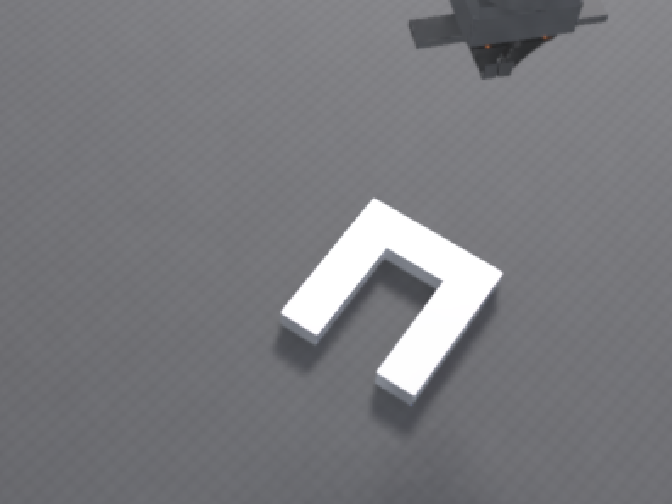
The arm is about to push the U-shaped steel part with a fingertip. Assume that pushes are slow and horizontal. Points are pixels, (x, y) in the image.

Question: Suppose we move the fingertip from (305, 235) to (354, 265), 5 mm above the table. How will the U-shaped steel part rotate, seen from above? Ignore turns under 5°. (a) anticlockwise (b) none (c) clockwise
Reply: b
